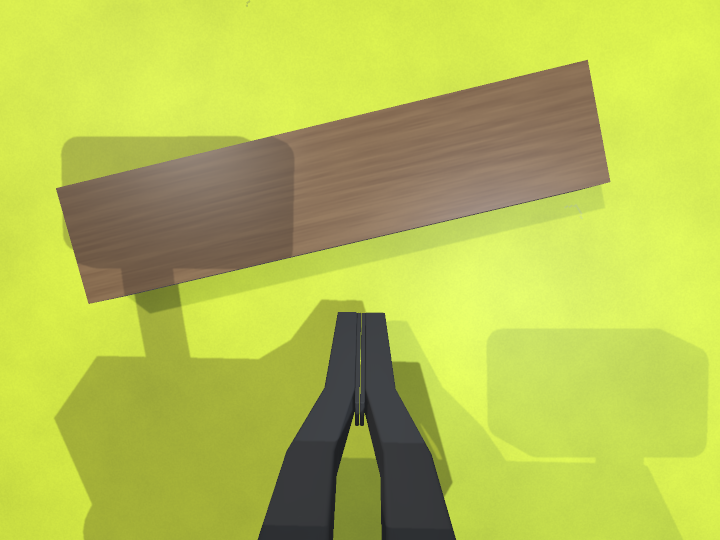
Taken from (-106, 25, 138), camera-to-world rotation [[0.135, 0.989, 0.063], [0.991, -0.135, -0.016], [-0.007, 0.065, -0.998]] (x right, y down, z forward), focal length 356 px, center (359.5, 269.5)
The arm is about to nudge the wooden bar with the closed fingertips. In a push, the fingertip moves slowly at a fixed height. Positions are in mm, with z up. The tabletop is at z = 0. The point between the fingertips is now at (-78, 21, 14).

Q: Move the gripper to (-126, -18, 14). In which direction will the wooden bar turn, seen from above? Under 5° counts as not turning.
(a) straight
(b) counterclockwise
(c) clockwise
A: c

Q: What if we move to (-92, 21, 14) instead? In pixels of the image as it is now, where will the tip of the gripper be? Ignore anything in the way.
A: (355, 287)
